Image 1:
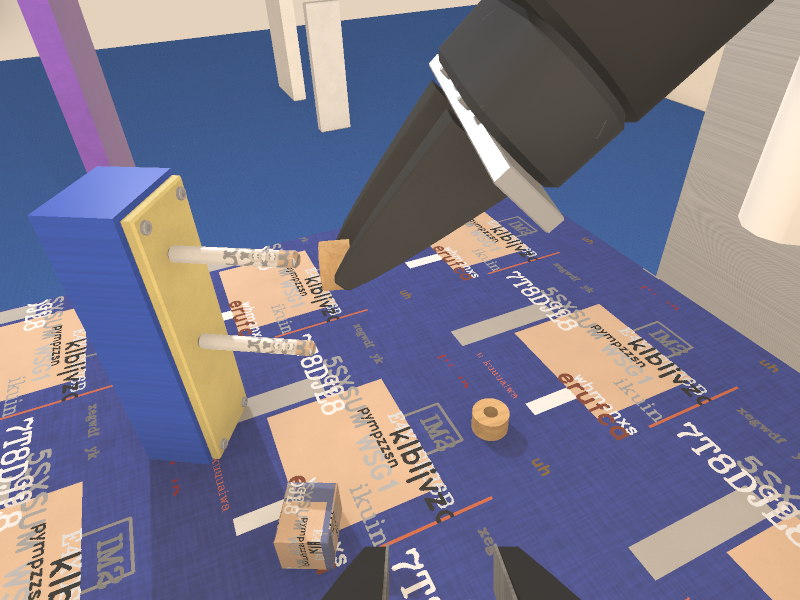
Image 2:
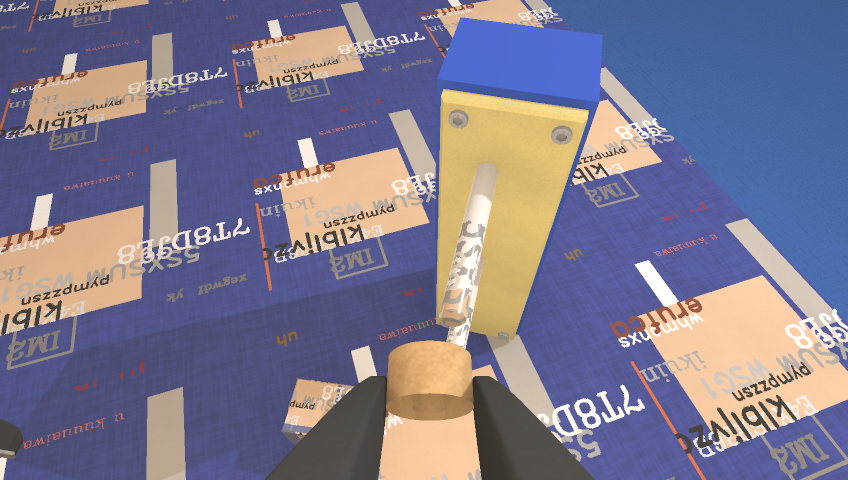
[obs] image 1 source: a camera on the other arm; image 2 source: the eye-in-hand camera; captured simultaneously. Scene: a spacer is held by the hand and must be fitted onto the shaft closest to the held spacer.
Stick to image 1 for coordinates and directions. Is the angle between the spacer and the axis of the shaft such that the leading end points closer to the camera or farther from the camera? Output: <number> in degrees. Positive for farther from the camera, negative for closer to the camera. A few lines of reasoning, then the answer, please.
If it were straight, the spacer would be seen about 74° from end-on
It's seen about 85° from end-on
Its back end leans 85 - 74 = 11° farther from the camera, so its leading end points closer to the camera
=> -11

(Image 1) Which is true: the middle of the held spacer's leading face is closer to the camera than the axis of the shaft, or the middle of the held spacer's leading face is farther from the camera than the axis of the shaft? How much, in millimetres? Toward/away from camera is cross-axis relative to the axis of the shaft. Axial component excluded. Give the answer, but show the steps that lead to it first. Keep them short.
Image 1: leading end at [321, 266], shaft at [298, 259]
Image 2: leading end at [429, 357], shaft at [451, 322]
Let g be the gap along the axis, d the offset away from image 1's camera, and s the offset downward in image 1
s ≈ 2.2 mm
In image 1 it looks 8.7 mm out along the axis: 0.95 g + 0.31 d = 8.7
In image 2 it looks -3.0 mm across the axis (right is positive): 0.87 d - 0.5 s = -3.0
Solving: g = 9.9 mm, d = -2.2 mm
=> 2.2 mm closer

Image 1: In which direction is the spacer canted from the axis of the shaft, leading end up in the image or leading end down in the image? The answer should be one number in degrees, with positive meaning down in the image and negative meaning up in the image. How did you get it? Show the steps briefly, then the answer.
Leading end at [321, 266]
10 mm back along its center line: [347, 264]
If it were straight, that would be at [346, 267]
The difference has a component of 3.4 px up in the image
At about 2.58 px/mm, that's 3.4 / 2.58 = 1.3 mm
Its back end leans asin(1.3 / 10) = 7° that way, so its leading end points down in the image
=> 7
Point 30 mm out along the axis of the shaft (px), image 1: [373, 263]
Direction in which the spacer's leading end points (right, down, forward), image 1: [-0.99, 0.09, -0.06]
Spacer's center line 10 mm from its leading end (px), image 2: [429, 400]
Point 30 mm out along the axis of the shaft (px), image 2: [421, 448]
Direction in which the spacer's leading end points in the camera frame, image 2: [0.00, -0.81, 0.59]
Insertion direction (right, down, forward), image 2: [0.23, -0.79, 0.57]
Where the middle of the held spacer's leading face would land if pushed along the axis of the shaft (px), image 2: [439, 320]
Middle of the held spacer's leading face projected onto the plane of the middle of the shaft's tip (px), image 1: [296, 265]
